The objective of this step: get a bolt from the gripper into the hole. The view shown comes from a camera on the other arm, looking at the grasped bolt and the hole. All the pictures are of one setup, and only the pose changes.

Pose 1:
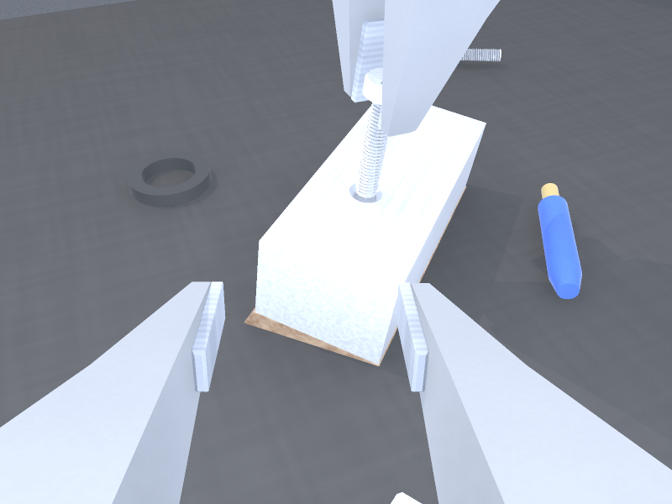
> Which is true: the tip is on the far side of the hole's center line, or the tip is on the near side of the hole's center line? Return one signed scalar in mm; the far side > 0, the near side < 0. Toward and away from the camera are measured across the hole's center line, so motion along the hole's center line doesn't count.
0.0

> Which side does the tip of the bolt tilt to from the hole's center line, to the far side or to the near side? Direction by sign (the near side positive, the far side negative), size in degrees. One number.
0

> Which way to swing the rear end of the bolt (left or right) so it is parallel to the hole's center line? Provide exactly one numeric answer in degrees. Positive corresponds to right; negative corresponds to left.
0

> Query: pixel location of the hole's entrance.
[365, 192]

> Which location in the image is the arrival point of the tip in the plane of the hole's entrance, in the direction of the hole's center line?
[365, 192]

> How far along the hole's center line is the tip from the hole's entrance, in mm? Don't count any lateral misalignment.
0.2 mm

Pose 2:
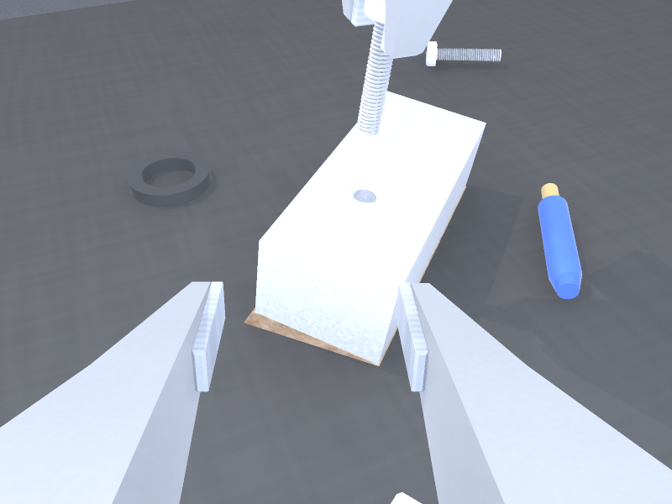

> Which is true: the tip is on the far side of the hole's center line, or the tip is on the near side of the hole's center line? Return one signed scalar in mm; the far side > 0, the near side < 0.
-1.0

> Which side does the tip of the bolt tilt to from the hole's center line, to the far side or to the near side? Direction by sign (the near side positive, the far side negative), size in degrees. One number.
0

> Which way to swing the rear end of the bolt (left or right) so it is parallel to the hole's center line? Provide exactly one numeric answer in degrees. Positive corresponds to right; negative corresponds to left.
0

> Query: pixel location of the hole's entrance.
[365, 192]

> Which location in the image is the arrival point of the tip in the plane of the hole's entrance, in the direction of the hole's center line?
[356, 192]

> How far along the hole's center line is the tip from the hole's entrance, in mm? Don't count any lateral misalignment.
20.2 mm

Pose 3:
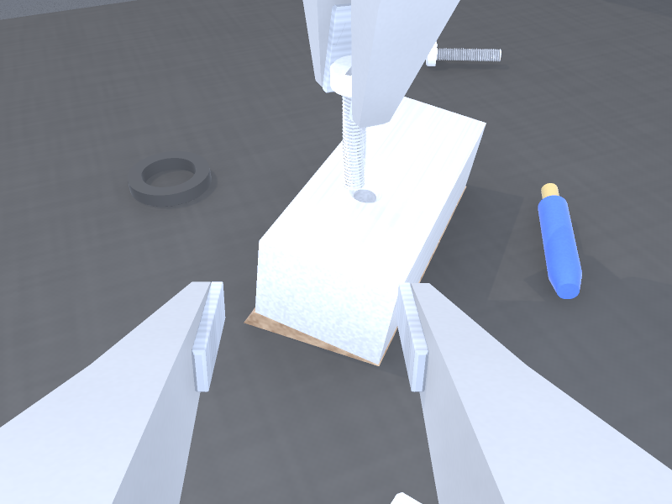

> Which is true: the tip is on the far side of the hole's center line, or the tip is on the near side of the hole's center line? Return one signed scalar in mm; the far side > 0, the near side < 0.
-4.6

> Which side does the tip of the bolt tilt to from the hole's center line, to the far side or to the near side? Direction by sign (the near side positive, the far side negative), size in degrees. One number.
-5

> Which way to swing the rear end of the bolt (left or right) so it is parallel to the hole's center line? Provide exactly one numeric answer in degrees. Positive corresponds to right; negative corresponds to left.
7

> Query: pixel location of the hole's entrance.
[365, 192]

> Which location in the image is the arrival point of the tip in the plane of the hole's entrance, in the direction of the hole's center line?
[351, 200]

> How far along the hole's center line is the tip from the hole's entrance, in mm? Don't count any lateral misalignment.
5.6 mm

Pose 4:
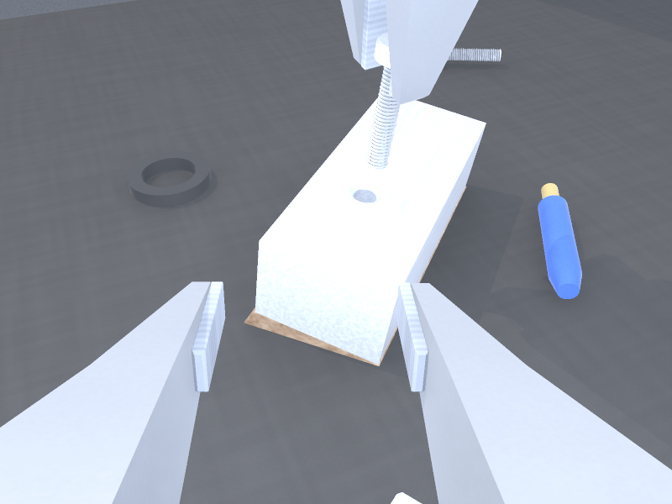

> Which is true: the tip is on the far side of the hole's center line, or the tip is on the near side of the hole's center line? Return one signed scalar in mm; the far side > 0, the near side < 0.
0.9

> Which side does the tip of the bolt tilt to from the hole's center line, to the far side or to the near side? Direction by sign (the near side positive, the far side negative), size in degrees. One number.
0

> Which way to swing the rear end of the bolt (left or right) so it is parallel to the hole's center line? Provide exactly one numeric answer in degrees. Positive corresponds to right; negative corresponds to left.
0

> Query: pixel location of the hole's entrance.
[365, 192]

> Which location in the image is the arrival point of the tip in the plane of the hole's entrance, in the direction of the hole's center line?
[370, 191]

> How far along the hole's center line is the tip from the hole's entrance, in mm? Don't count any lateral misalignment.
9.2 mm

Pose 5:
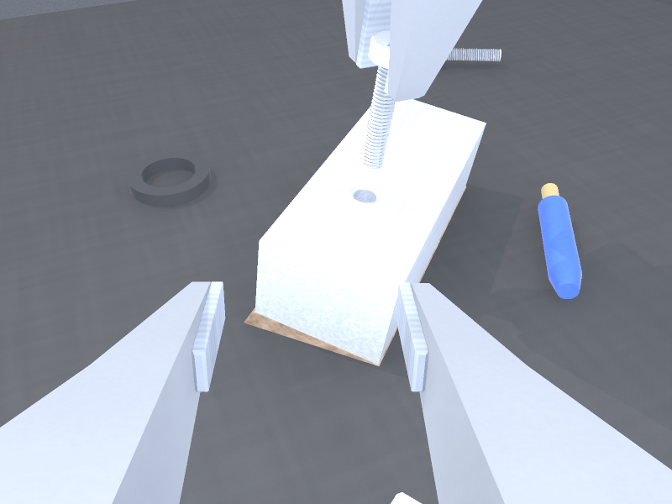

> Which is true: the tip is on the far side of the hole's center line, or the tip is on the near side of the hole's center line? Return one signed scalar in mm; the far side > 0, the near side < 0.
0.0

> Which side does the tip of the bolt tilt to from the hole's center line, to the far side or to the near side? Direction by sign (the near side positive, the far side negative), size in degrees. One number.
0

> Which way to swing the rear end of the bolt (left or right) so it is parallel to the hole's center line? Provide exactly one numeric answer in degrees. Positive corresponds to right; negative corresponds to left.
0

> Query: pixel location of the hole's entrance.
[365, 192]

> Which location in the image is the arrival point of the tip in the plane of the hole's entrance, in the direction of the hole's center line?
[365, 192]

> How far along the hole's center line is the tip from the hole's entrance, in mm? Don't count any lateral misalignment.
9.6 mm

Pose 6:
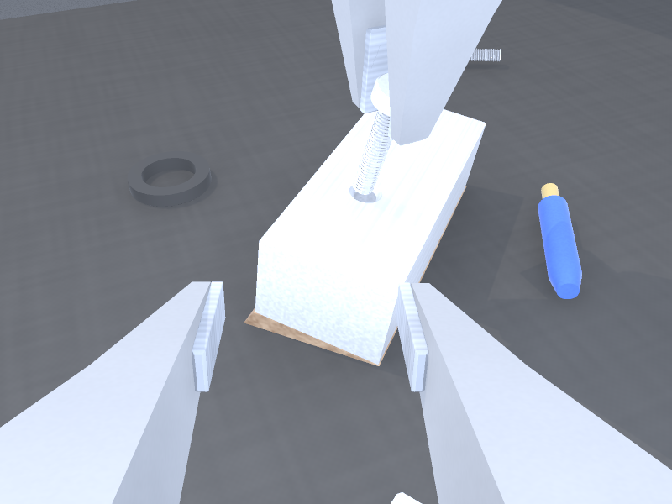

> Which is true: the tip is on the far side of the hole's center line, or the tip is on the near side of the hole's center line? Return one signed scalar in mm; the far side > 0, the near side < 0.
-1.0

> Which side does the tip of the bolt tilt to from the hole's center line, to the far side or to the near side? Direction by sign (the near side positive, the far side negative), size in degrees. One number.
-9

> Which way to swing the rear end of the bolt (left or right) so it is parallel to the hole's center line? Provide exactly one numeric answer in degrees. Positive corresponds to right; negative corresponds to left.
-7

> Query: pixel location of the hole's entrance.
[365, 192]

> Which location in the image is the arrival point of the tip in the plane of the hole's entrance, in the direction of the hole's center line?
[361, 193]

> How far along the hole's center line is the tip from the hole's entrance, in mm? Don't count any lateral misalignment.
2.3 mm
